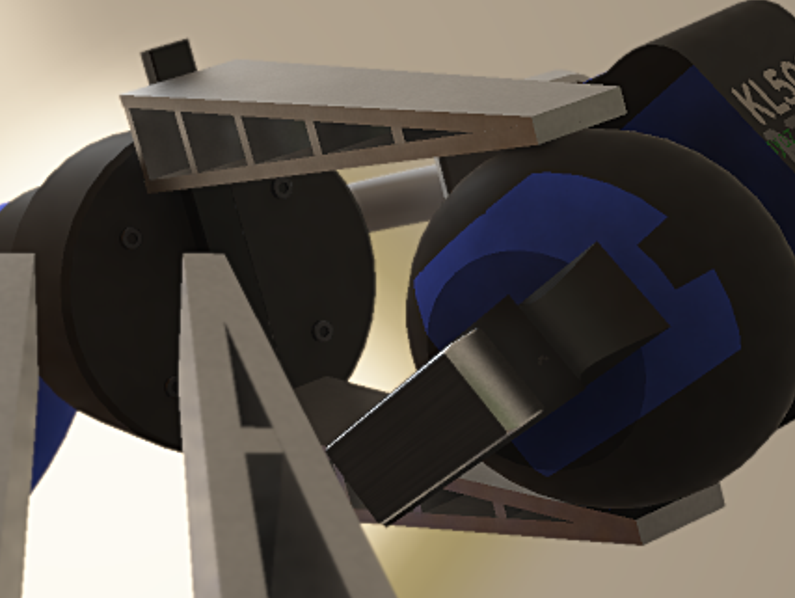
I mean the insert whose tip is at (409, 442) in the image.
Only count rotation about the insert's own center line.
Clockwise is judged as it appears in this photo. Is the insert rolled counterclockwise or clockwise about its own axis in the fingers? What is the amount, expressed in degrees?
Counterclockwise, 29.2 degrees

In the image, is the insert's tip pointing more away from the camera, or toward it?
Toward

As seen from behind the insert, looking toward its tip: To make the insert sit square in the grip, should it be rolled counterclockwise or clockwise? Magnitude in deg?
Counterclockwise, 29.2 degrees

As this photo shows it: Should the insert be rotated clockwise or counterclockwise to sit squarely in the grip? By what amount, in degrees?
Clockwise, 29.2 degrees

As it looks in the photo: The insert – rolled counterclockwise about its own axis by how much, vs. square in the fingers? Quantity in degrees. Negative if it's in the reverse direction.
29.2
